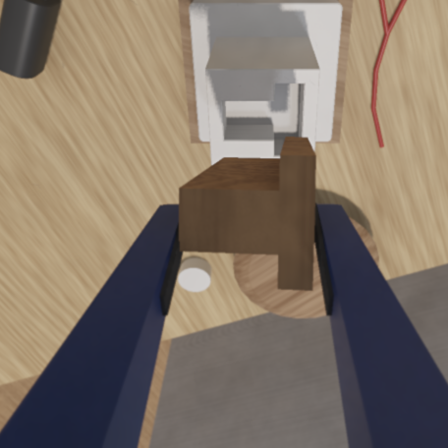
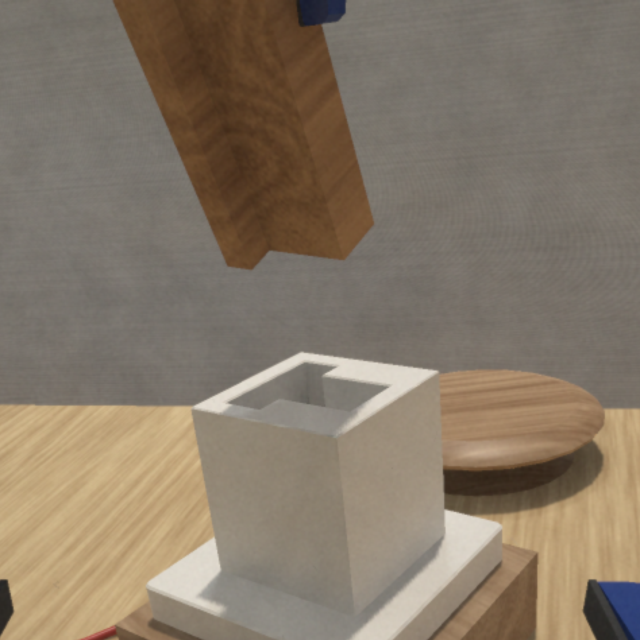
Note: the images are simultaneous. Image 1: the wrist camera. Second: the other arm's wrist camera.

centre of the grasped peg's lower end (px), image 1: (264, 177)
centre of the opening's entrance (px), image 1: (262, 121)
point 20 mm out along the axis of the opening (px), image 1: (262, 142)
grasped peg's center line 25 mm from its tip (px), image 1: (259, 190)
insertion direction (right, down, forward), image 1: [0.00, -0.49, 0.87]
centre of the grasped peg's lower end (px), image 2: (308, 235)
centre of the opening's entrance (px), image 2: (316, 388)
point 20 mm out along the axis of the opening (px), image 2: (308, 315)
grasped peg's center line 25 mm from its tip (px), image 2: (277, 142)
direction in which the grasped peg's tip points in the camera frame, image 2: [0.27, 0.63, 0.73]
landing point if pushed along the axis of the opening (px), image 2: (323, 382)
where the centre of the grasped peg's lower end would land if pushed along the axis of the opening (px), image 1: (264, 130)

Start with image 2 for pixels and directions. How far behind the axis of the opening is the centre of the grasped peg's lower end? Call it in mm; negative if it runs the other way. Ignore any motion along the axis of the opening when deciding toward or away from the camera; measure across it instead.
4.1

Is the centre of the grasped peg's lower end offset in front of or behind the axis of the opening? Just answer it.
behind

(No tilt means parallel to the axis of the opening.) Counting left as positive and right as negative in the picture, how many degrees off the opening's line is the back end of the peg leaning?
11°

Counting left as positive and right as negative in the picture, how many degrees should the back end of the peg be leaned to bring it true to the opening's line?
-11°

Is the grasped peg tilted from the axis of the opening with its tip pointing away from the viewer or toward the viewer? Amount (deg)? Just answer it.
21 degrees away

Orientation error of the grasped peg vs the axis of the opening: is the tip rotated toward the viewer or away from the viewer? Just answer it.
away

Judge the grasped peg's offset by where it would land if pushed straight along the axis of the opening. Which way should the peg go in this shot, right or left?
It should go left.
